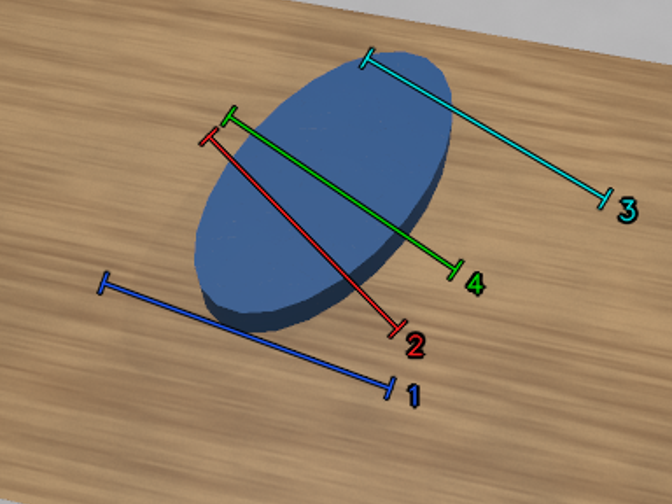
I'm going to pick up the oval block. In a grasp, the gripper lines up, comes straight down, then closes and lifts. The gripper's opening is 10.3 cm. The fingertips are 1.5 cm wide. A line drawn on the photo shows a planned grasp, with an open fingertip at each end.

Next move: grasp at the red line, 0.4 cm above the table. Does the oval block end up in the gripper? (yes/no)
yes
